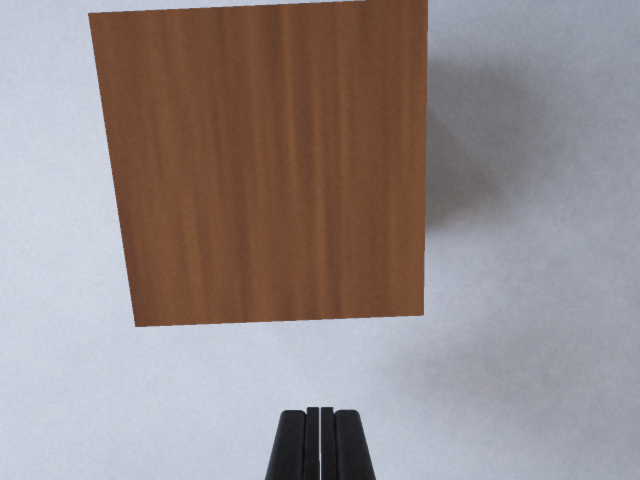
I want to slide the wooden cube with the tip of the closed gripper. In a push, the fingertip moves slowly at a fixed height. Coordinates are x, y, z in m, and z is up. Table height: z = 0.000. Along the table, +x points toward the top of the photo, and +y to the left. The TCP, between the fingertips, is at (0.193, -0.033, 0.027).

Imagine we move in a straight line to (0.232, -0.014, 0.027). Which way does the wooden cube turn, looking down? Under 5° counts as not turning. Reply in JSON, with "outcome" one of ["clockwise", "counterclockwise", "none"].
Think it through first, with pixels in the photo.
The push goes from (320, 446) to (210, 252).
In the photo, it goes mostly up.
The center of mass is at (281, 164). Projected to the push's height, it's at (278, 167).
The push's line passes left of the center of mass.
Pushing up, left of the center of mass, turns it clockwise.
Answer: {"outcome": "clockwise"}

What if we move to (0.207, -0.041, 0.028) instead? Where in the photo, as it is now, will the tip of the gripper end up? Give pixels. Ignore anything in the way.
(364, 383)
